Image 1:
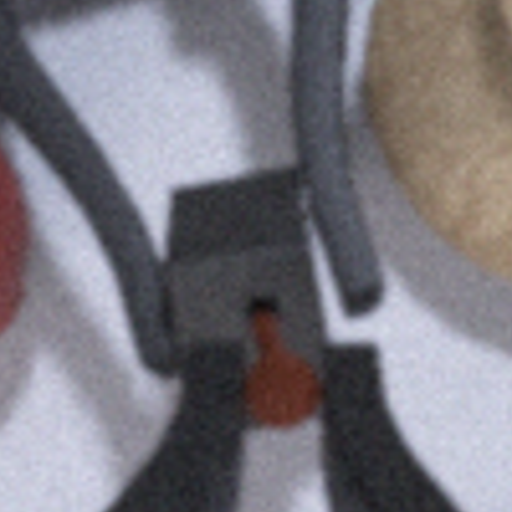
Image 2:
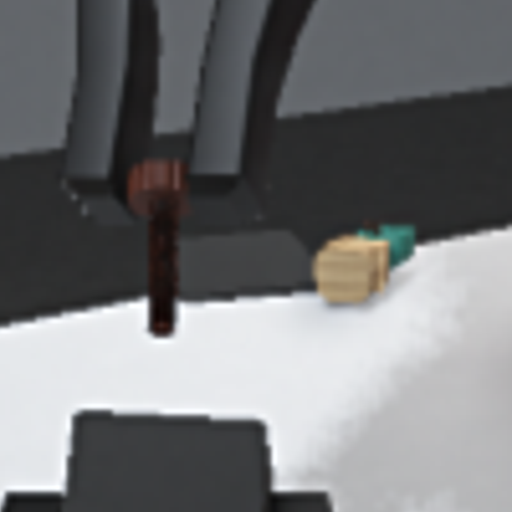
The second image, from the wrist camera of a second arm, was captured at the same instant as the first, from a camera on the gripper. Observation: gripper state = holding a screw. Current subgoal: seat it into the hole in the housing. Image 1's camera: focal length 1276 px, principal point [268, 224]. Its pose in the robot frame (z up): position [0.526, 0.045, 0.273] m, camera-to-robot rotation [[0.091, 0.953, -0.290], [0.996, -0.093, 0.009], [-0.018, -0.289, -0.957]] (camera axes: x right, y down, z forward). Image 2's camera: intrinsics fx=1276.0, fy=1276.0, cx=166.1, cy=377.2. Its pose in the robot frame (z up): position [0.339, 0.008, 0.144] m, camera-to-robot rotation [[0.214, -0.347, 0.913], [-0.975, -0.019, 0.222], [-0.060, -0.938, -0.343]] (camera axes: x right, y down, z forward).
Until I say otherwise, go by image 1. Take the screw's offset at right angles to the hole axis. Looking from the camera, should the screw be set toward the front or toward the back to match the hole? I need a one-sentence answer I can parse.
It should be set toward the back.
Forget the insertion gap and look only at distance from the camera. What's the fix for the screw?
Move it away from the camera.
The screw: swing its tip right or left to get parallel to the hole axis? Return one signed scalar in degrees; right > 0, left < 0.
4.3
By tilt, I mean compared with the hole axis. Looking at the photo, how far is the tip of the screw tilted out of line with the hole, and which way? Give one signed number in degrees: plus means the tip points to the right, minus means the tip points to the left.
-4.3°
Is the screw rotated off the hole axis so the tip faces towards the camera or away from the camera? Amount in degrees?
0.5 degrees towards
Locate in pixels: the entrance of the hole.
[262, 311]
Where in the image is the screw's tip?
[264, 325]
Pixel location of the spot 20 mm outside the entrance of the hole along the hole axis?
[267, 372]
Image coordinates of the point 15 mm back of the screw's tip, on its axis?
[277, 374]
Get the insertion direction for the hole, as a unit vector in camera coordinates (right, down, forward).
[-0.04, -0.35, 0.93]
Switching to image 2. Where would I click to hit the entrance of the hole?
[161, 431]
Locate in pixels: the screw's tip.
[162, 332]
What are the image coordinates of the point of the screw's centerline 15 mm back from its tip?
[163, 223]
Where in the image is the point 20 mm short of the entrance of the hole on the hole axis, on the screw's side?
[174, 282]
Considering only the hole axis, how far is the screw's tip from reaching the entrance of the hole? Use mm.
11.9 mm
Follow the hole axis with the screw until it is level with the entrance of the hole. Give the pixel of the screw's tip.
[154, 424]
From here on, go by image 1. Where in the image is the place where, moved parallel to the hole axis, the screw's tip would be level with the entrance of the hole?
[261, 291]
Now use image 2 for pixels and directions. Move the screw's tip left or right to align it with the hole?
Right
